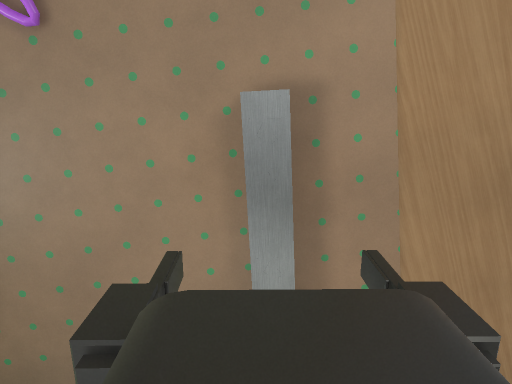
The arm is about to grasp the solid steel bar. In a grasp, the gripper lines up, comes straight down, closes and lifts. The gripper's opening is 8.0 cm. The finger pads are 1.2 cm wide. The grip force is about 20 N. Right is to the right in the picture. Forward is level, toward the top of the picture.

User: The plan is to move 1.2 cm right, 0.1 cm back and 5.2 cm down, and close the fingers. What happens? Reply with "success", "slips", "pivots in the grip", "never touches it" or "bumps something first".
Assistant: success
